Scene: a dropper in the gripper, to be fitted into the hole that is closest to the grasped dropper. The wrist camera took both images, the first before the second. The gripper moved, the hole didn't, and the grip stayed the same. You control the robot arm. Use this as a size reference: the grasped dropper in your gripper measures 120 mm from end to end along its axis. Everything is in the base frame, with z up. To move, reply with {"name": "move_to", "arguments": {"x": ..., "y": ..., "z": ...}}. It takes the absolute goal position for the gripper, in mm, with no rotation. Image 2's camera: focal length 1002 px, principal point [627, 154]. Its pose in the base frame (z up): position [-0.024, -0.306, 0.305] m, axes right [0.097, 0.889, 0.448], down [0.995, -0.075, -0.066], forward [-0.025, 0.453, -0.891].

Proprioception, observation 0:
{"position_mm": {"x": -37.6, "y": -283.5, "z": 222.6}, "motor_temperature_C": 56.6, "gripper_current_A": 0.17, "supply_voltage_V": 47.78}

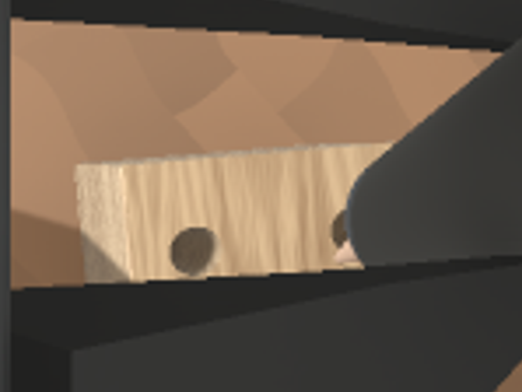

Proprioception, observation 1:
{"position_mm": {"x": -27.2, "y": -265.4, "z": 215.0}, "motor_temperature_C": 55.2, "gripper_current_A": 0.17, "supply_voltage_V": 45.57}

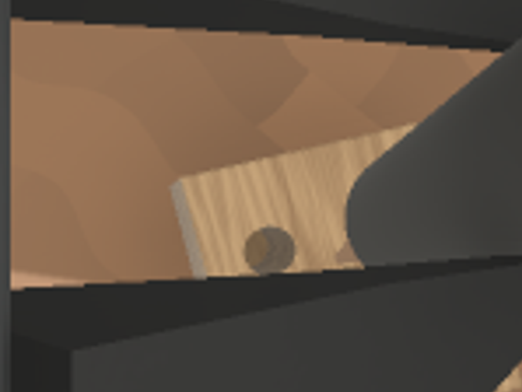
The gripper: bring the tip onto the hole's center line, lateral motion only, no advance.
{"name": "move_to", "arguments": {"x": -27.7, "y": -269.6, "z": 215.0}}
